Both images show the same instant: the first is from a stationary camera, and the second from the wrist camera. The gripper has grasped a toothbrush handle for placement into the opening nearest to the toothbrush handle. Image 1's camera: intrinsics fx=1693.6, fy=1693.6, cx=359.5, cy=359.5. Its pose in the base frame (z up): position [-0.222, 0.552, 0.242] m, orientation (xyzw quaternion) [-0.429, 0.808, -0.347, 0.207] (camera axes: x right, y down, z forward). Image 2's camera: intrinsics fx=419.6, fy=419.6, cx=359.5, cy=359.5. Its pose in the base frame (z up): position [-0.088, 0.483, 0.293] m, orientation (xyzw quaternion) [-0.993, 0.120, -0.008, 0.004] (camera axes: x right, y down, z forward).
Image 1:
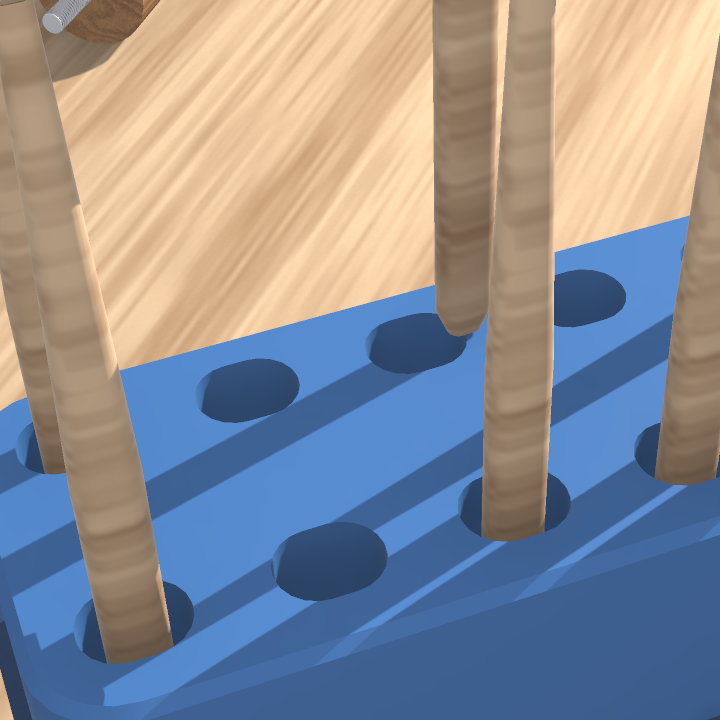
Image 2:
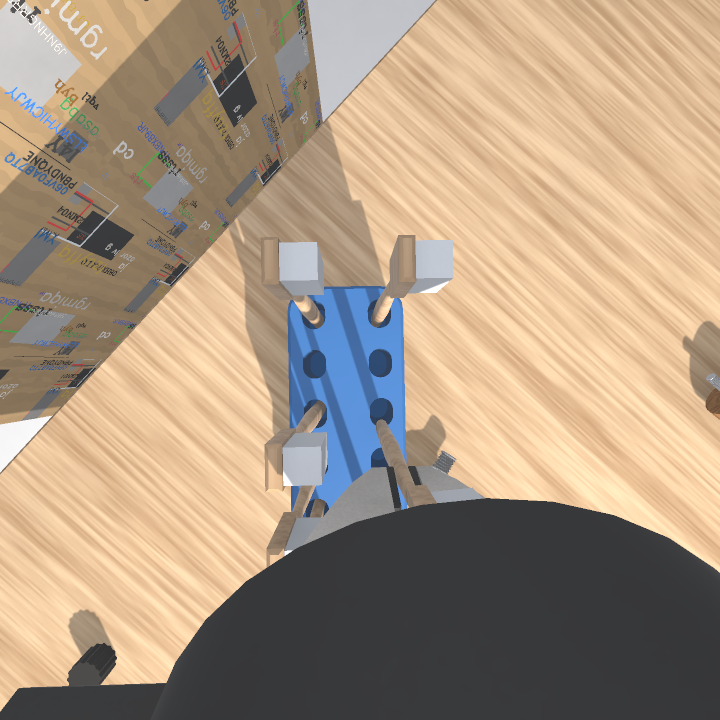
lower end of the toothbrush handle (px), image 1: (463, 326)
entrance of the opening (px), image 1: (415, 342)
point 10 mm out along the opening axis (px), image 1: (414, 286)
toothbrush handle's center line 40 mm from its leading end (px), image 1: (465, 76)
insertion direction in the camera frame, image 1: [0.04, 0.74, 0.67]
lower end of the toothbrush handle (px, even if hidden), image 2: (381, 426)
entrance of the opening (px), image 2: (381, 412)
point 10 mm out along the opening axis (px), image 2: (382, 414)
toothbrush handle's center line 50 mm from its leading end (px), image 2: (390, 447)
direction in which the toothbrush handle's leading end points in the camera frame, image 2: [-0.02, 0.01, 1.00]
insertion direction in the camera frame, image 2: [-0.02, 0.01, 1.00]
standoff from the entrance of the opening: 0.8 mm
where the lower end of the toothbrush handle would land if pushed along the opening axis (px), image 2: (380, 426)
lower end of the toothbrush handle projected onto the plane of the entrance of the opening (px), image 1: (463, 331)

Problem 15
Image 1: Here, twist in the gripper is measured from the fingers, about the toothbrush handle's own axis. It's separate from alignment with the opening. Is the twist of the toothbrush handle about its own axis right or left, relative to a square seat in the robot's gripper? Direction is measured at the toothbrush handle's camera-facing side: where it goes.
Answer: right

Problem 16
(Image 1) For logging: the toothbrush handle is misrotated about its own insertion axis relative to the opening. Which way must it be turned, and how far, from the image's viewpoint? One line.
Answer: clockwise 4 degrees

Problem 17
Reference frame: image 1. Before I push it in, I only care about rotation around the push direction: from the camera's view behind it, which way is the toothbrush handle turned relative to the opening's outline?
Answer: Counterclockwise

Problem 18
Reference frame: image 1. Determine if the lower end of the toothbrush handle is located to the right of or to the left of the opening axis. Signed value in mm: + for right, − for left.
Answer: 6.5

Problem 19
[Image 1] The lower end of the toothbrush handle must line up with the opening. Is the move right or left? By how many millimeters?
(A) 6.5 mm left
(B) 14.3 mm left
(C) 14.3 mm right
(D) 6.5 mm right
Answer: A

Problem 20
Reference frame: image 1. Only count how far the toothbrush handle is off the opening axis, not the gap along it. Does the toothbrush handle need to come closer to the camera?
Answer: Yes.

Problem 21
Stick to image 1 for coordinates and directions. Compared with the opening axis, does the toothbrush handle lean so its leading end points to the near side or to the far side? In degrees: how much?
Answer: 0°
